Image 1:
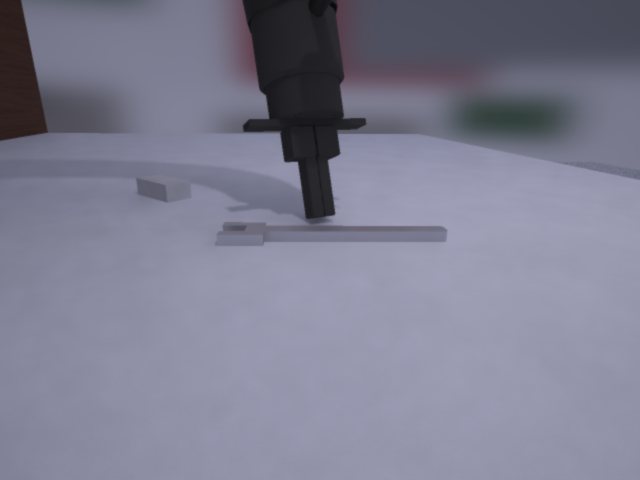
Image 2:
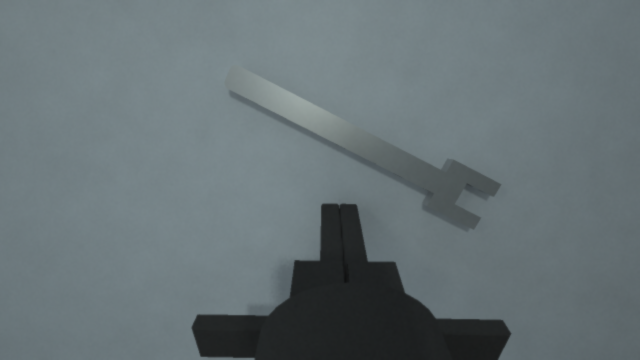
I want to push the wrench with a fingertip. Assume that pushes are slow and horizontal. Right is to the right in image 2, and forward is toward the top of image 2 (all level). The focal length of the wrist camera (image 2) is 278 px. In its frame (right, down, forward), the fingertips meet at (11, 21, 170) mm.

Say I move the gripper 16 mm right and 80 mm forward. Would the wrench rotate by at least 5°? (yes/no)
yes
